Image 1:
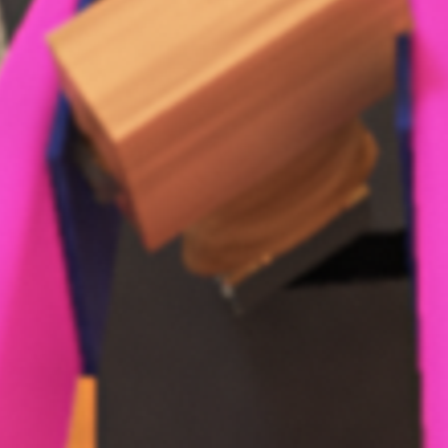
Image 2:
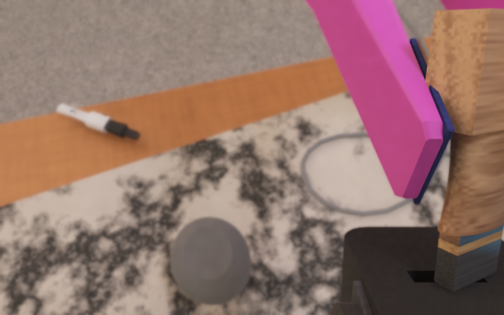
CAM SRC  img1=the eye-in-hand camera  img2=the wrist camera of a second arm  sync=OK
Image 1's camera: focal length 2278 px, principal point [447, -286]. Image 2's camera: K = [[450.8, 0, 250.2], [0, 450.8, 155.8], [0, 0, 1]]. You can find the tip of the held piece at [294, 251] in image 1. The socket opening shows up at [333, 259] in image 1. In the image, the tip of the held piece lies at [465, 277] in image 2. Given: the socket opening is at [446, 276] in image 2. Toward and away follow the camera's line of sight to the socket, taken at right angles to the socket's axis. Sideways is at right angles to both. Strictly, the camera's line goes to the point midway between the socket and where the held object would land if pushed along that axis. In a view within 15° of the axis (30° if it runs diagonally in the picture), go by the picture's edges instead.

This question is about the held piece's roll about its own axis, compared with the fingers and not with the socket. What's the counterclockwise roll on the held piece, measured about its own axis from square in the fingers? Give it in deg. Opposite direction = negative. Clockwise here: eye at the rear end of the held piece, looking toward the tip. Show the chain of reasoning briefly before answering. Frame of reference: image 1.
Across its tip, its midline runs from [230, 295] to [357, 208]
Square in the fingers, that would run from [218, 257] to [370, 245]
So it's rolled about 31° counterclockwise
Final answer: 31
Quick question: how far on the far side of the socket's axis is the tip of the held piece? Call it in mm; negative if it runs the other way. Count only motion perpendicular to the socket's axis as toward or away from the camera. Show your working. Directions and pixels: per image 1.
Image 1: tip at [294, 251], socket at [333, 259]
Image 2: tip at [465, 277], socket at [446, 276]
Let g be the gap along the axis, d the offset away from image 1's camera, and s the offset to the right in image 1
s ≈ -2.5 mm
In image 1 it looks 1.3 mm out along the axis: 0.33 g + 0.94 d + 0.02 s = 1.3
In image 2 it looks 0.4 mm out along the axis: 0.89 g - 0.36 d - 0.28 s = 0.4
Solving: g = 0.2 mm, d = 1.4 mm
Final answer: 1.4
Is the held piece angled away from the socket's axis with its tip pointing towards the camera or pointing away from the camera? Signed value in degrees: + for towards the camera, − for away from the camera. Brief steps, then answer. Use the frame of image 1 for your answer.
If it were straight, the held piece would be seen about 20° from end-on
It's seen about 21° from end-on
Its rear end leans 21 - 20 = 1° away from the camera, so its tip points towards the camera
Final answer: 1
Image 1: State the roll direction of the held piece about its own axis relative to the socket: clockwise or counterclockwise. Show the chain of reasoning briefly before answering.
Across its tip, its midline runs from [230, 295] to [357, 208]
Matched to the socket, that would run from [218, 257] to [370, 245]
So it's rolled about 31° counterclockwise
Final answer: Counterclockwise
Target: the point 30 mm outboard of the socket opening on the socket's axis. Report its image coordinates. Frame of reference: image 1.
[293, 97]
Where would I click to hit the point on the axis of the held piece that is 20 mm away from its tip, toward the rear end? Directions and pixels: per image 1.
[264, 143]
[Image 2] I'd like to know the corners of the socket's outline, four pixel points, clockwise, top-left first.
[406, 270], [476, 270], [488, 282], [414, 282]
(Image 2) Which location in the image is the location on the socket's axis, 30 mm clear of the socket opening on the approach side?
[468, 94]
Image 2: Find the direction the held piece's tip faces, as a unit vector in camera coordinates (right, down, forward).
[0.00, 0.96, 0.27]
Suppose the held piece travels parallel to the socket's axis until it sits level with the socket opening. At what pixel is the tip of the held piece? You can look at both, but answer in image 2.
[465, 278]
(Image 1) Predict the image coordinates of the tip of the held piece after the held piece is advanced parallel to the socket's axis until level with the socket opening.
[294, 252]
